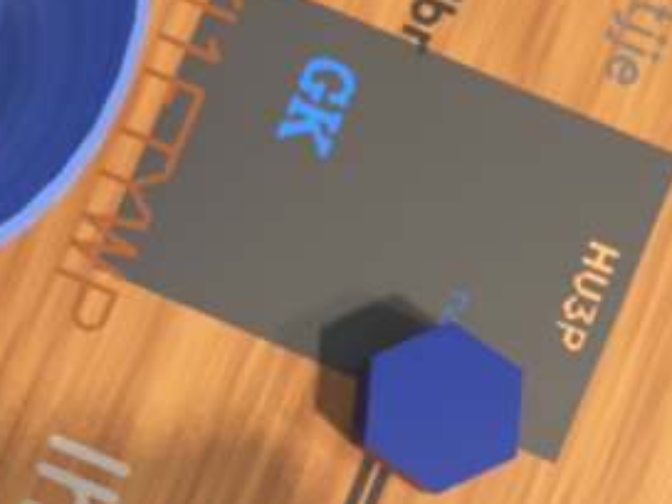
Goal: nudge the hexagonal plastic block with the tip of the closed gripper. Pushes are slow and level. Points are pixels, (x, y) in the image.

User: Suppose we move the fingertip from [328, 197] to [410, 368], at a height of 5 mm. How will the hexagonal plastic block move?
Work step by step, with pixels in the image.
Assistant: In the image, it goes mostly down.
The center of mass is at [434, 408]. Projected to the push's height, it's at [430, 409].
The push's line passes through the center of mass.
Pushing down, through the center of mass, slides it with almost no turn.
Answer: It slides along with almost no turn.
